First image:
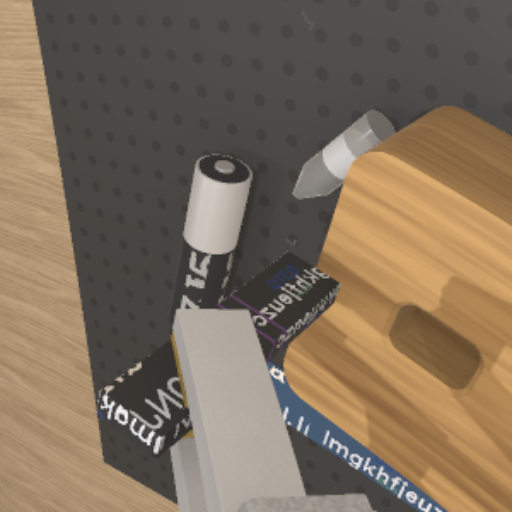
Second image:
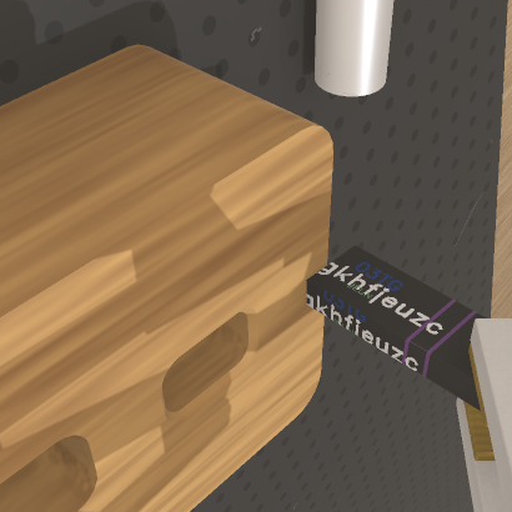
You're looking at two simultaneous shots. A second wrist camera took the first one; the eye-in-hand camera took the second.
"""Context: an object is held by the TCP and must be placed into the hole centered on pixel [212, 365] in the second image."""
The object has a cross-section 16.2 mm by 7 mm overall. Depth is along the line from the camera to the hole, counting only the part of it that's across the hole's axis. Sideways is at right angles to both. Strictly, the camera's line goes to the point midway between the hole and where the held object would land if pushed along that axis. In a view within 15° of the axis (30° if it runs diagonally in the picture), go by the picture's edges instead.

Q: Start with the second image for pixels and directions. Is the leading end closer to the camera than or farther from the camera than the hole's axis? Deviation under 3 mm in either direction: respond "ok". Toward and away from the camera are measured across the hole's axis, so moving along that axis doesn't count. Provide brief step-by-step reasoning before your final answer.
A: The second image: leading end at (328, 272), hole at (212, 365)
The first image: leading end at (312, 276), hole at (431, 350)
Let g be the gap along the axis, d the offset away from the second image's camera, and s the offset downward in the second image
s ≈ -28.3 mm
In the second image it looks 9.5 mm out along the axis: 0.86 g + 0.51 d + 0.05 s = 9.5
In the first image it looks 6.5 mm out along the axis: 0.61 g - 0.51 d - 0.6 s = 6.5
Solving: g = 0.3 mm, d = 20.9 mm
Answer: farther
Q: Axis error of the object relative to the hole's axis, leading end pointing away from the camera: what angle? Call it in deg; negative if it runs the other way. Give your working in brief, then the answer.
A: Leading end at (328, 272)
30 mm back along its center line: (443, 340)
If it were straight, that would be at (445, 338)
The difference has a component of 0.8 px closer to the camera
At about 1.64 px/mm, that's 0.8 / 1.64 = 0.5 mm
Its back end leans asin(0.5 / 30) = 1° that way, so its leading end points farther from the camera
Answer: 1
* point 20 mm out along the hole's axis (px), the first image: (394, 392)
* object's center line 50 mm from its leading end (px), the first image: (191, 374)
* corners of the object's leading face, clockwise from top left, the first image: (291, 252), (339, 282), (333, 299), (285, 269)
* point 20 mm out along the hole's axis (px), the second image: (290, 417)
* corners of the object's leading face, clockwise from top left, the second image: (306, 279), (351, 246), (349, 266), (305, 299)
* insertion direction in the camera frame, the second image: [-0.76, -0.49, 0.43]
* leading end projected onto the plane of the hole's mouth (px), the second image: (327, 272)
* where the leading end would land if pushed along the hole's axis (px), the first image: (312, 275)
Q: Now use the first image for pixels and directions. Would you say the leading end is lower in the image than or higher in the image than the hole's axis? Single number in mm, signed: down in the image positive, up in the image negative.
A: -32.8
